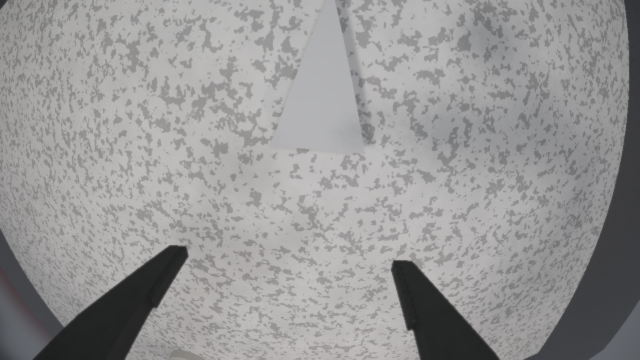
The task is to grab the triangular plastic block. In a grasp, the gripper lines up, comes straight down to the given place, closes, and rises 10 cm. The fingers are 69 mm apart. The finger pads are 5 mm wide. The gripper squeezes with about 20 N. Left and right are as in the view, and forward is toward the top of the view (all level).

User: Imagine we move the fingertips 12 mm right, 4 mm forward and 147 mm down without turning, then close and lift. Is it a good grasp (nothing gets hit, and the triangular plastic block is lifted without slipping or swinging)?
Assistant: No.
